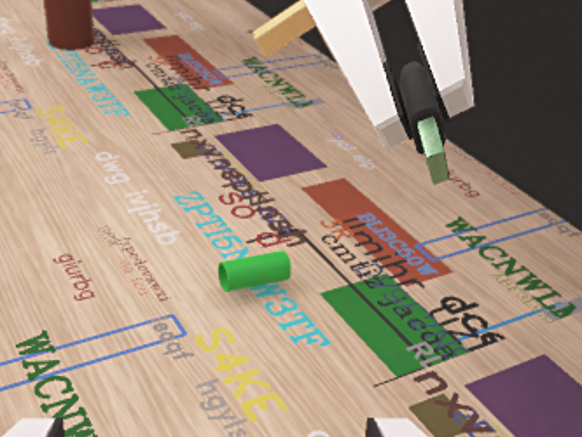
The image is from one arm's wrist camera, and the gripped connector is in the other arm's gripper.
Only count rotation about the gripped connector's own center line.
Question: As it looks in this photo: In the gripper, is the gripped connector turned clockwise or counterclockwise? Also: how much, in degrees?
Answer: clockwise, 7.4°

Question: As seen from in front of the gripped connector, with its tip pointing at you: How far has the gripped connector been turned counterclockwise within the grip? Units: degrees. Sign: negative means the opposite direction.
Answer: -7.4

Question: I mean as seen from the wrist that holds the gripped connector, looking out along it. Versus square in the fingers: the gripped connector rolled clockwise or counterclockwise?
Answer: counterclockwise

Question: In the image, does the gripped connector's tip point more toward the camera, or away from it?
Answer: toward
